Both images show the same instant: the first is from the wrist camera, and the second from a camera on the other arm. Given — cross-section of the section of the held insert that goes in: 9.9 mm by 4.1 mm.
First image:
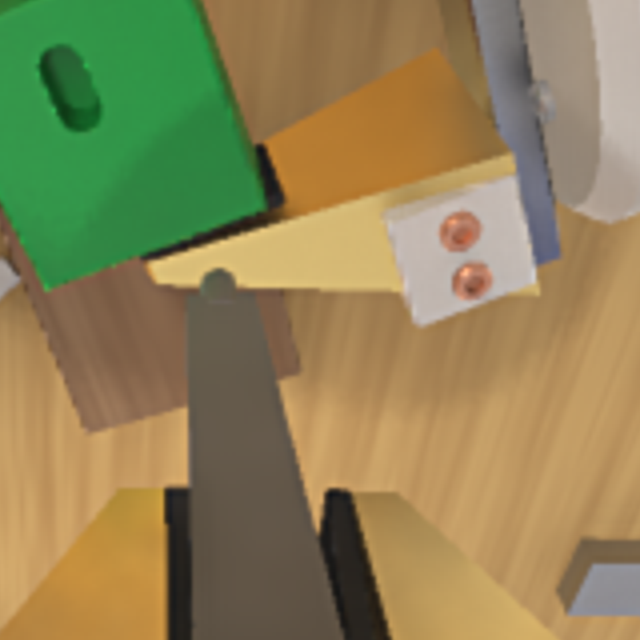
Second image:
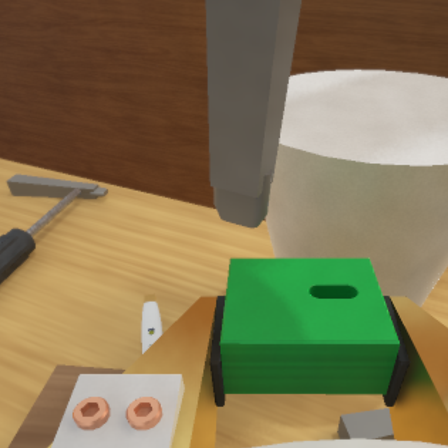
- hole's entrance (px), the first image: [70, 90]
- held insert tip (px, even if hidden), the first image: [216, 297]
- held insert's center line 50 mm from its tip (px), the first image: [248, 564]
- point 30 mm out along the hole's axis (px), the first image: [66, 213]
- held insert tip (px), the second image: [239, 220]
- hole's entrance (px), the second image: [333, 291]
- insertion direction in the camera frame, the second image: [0.00, 0.77, 0.64]
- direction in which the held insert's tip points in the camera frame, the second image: [-0.10, 0.75, 0.65]
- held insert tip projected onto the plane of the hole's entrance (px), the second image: [243, 318]
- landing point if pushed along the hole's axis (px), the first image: [204, 201]

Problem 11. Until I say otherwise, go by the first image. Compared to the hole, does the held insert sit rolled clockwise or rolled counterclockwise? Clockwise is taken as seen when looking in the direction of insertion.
clockwise

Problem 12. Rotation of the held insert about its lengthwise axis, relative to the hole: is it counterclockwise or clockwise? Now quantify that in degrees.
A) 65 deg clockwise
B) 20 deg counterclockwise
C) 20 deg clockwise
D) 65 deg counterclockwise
C

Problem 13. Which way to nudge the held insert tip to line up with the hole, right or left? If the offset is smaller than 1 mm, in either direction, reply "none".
left

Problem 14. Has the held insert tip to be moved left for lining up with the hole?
yes

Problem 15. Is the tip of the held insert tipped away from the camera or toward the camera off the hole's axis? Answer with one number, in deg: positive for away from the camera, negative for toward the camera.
+6

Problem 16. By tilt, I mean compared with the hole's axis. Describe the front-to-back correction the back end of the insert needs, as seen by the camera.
Leaning away from the camera

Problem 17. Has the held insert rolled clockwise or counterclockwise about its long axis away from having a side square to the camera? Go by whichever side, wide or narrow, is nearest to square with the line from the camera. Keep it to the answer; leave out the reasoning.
clockwise

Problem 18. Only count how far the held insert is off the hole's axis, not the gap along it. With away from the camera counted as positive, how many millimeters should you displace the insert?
-16.1 mm
